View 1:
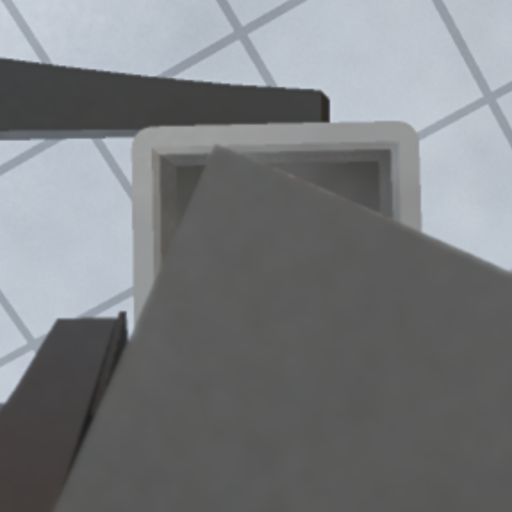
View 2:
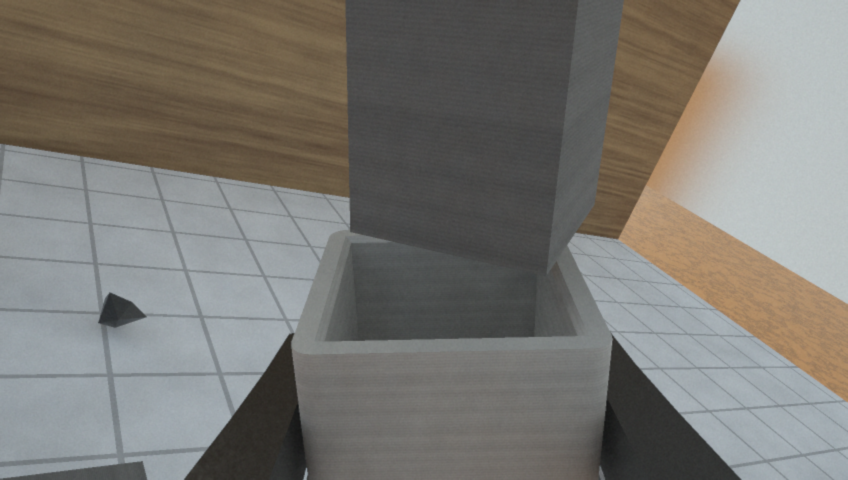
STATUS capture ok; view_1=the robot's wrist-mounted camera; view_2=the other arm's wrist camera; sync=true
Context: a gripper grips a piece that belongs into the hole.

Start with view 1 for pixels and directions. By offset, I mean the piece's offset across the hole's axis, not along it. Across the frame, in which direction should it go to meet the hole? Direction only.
left
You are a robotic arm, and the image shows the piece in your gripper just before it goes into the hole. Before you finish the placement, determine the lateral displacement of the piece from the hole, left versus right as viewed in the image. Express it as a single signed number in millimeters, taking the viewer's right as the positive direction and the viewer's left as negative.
+6.3 mm
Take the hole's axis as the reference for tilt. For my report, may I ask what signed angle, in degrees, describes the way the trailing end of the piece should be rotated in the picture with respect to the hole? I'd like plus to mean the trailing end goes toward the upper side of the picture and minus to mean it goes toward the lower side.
+3°
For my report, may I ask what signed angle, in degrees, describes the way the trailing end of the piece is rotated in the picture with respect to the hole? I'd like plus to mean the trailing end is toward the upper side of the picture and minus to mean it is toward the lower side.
-3°
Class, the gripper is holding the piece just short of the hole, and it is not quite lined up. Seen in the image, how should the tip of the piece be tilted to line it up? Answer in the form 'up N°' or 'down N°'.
down 3°
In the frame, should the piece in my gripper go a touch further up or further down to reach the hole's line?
up
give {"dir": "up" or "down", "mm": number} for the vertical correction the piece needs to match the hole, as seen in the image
{"dir": "up", "mm": 5.4}
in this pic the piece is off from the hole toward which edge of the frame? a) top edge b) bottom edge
b
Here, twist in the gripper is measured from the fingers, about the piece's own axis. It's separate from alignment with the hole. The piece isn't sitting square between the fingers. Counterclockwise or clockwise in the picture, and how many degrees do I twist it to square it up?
Counterclockwise, 25°
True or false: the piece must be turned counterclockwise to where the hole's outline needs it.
True
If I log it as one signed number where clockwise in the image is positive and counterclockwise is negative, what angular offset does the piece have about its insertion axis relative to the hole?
25°
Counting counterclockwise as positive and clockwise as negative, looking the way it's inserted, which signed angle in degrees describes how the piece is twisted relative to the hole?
-25°
